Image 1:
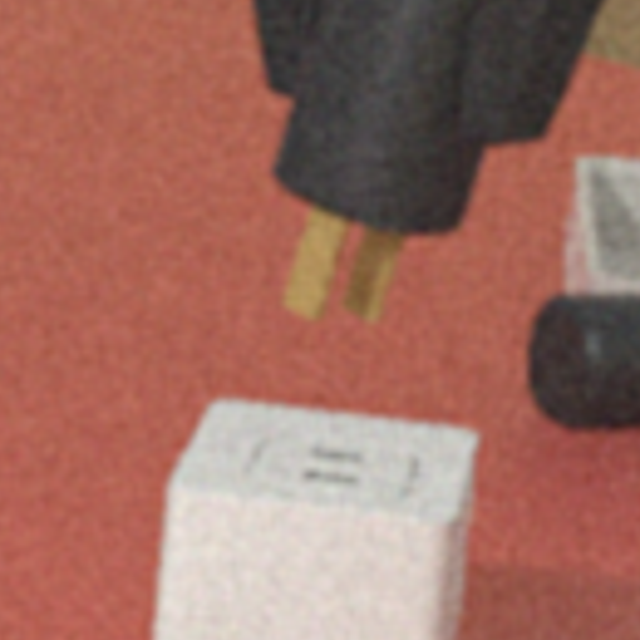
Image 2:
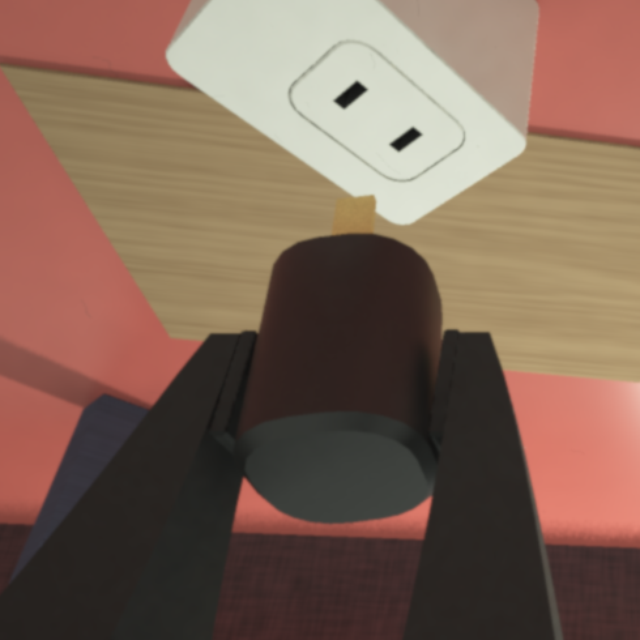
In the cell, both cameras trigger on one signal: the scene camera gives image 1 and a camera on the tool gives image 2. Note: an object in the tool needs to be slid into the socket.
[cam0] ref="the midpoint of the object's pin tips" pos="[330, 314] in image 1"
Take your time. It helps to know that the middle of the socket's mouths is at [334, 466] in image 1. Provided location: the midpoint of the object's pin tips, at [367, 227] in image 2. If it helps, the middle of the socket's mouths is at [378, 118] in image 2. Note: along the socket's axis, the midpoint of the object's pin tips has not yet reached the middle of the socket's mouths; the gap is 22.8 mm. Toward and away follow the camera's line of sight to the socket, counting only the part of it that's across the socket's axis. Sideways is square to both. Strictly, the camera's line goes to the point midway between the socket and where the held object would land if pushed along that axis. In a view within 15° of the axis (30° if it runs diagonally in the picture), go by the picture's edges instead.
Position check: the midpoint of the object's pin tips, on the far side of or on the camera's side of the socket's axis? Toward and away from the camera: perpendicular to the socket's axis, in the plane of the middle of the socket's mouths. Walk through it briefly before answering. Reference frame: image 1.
Image 1: leading end at [330, 314], socket at [334, 466]
Image 2: leading end at [367, 227], socket at [378, 118]
Let g be the gap along the axis, d the offset away from image 1's camera, and s the offset to the right in image 1
s ≈ -2.7 mm
In image 1 it looks 21.0 mm out along the axis: 0.97 g + 0.25 d = 21.0
In image 2 it looks 2.7 mm across the axis (right is positive): -0.92 d + 0.39 s = 2.7
Solving: g = 22.7 mm, d = -4.1 mm
So: camera's side

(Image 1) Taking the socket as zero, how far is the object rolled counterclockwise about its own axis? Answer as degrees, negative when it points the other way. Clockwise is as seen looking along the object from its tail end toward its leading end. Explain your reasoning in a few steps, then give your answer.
Across its leading end, its midline runs from [314, 306] to [347, 322]
Matched to the socket, that would run from [309, 307] to [352, 321]
So it's rolled about 36° clockwise
So: -36

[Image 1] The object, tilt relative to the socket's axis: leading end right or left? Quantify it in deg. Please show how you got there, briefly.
Leading end at [330, 314]
30 mm back along its center line: [394, 110]
If it were straight, that would be at [352, 102]
The difference has a component of 42.5 px right
At about 7.29 px/mm, that's 42.5 / 7.29 = 5.8 mm
Its tail end leans asin(5.8 / 30) = 11° that way, so its leading end points left
So: left, 11°
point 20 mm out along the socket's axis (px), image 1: [348, 329]
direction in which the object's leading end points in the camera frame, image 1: [-0.27, 0.93, 0.23]
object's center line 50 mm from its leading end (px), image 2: [342, 469]
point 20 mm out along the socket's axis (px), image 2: [359, 196]
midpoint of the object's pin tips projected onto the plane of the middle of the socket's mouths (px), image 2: [389, 138]
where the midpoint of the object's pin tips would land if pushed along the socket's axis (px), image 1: [314, 471]
